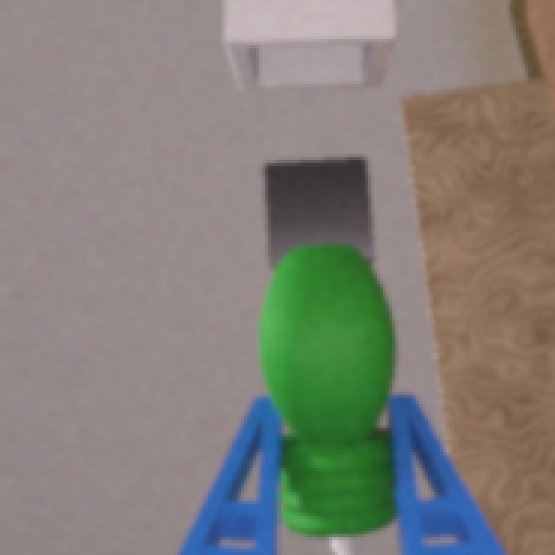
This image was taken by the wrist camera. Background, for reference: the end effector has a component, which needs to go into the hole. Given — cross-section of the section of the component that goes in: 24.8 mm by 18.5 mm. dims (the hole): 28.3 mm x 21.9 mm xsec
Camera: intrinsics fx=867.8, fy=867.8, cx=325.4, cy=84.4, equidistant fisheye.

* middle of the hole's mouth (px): [310, 67]
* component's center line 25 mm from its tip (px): [325, 301]
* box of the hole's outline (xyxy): [248, 45, 371, 86]
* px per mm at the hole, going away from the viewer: 1.4
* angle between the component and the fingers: 51°
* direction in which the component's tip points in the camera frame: [-0.07, -0.96, 0.28]
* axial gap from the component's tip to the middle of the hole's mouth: 20.1 mm
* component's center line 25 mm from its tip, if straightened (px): [320, 302]
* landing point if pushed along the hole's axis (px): [314, 70]
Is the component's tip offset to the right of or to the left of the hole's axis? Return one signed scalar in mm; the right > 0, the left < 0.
0.7
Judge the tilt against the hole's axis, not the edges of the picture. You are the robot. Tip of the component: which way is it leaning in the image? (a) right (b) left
b
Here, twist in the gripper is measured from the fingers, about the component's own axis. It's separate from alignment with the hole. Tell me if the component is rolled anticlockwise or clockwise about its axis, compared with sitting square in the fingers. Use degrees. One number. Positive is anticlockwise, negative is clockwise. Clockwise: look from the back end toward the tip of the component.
1
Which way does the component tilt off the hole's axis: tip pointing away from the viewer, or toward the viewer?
away
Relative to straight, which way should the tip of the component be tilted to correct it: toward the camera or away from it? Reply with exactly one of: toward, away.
toward
